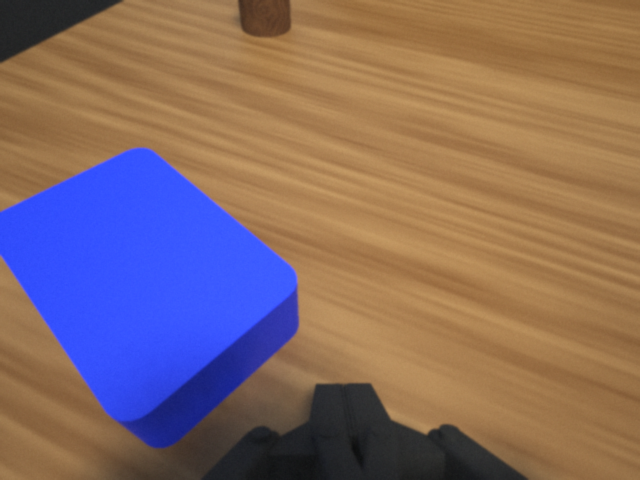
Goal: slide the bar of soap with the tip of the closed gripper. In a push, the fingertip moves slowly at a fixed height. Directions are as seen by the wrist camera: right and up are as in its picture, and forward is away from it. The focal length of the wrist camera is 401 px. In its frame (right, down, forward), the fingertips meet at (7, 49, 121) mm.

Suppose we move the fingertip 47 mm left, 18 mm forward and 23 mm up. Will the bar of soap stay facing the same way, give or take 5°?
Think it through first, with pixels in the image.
The push goes from (343, 402) to (203, 314).
In the image, it goes mostly left.
The center of mass is at (148, 274). Projected to the push's height, it's at (157, 289).
The push's line passes through the center of mass.
Pushing left, through the center of mass, slides it with almost no turn.
Answer: Yes.
